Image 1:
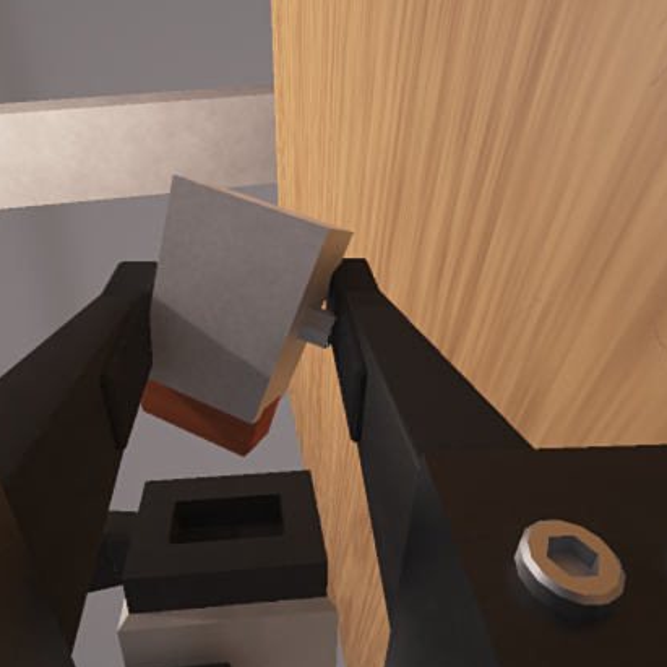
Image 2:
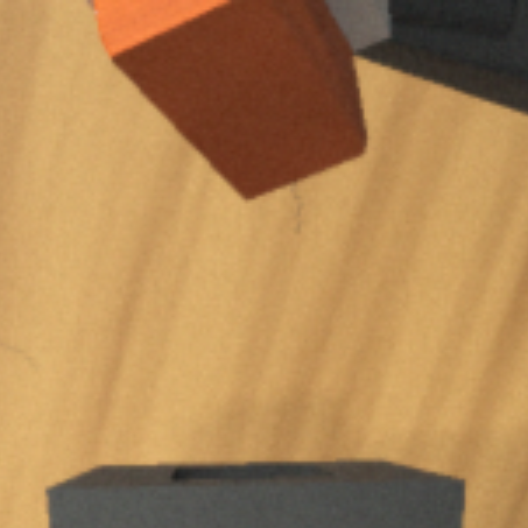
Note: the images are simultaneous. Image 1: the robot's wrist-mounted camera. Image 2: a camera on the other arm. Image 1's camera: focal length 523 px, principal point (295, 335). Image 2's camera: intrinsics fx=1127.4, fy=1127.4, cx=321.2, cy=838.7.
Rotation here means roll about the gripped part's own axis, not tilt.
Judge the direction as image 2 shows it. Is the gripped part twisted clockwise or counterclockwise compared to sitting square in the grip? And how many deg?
counterclockwise, 20°

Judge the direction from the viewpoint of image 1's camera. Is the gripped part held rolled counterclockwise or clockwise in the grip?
clockwise
